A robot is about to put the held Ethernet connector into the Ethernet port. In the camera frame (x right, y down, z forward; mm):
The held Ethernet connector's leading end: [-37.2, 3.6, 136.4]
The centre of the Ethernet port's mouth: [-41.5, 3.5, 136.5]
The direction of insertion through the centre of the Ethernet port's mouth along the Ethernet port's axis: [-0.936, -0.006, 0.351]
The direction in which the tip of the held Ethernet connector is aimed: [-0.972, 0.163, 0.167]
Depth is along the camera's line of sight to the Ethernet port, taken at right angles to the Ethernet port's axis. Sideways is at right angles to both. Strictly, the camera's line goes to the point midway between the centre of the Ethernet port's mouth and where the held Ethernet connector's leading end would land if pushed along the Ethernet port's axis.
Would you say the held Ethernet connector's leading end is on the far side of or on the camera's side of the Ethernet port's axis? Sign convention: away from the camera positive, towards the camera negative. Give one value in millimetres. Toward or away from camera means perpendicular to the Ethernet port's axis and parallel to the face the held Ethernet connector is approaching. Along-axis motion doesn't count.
1.4

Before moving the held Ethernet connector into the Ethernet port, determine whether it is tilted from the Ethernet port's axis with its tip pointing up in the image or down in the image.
Down

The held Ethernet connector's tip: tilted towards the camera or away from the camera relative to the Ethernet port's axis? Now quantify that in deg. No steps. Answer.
Towards, 10.5°
